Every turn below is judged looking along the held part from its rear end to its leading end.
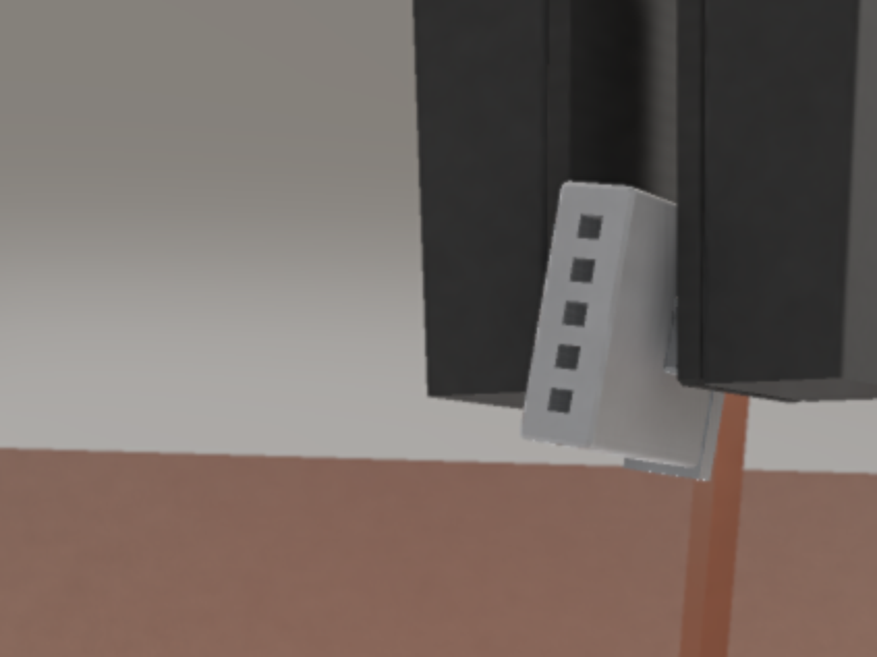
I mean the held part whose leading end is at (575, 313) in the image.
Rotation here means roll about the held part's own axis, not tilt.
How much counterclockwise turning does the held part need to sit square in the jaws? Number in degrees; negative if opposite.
-9
